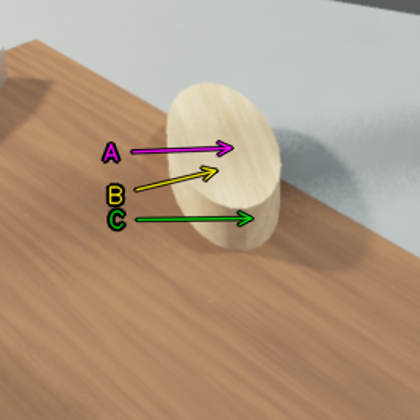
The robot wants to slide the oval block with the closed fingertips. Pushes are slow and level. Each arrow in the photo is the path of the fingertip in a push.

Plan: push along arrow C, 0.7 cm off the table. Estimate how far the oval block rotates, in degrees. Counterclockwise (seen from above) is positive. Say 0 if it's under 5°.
29
